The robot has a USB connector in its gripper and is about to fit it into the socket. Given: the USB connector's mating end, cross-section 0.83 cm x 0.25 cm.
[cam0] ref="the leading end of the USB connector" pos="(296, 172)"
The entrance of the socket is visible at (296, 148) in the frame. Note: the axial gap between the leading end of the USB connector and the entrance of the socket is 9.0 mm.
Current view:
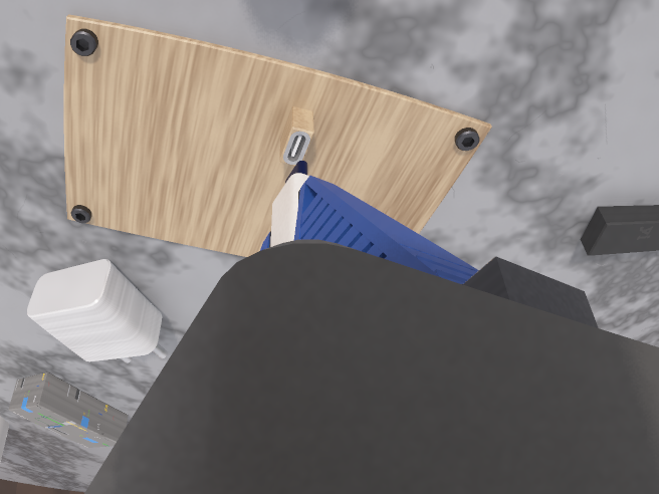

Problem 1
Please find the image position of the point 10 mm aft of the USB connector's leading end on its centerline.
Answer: (296, 203)

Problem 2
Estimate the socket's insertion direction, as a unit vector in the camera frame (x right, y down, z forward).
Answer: [0.00, -0.72, 0.70]

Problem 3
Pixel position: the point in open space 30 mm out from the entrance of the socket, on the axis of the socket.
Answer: (296, 242)

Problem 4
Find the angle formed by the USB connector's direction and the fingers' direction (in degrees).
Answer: 0

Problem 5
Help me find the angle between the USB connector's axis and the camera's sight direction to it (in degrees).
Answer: 41

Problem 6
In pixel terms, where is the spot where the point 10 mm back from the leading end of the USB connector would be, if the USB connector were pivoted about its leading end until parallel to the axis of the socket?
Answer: (296, 203)

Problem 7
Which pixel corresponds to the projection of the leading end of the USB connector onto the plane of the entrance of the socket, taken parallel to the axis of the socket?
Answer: (296, 148)

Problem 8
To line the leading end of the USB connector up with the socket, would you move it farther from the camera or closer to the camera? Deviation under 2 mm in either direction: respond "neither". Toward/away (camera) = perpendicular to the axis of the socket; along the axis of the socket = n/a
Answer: neither

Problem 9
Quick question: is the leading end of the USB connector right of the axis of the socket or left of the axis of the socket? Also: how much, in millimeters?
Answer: 0.0 mm

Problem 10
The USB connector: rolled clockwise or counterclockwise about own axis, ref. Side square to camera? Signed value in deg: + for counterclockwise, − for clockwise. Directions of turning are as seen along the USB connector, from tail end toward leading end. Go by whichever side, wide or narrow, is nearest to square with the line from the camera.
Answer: -27

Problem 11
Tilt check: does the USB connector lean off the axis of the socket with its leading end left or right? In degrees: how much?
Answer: 0°

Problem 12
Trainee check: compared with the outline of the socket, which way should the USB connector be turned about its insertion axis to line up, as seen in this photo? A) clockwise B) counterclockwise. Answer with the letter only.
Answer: B

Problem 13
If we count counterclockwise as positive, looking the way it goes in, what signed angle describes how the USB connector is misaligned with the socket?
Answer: -10°
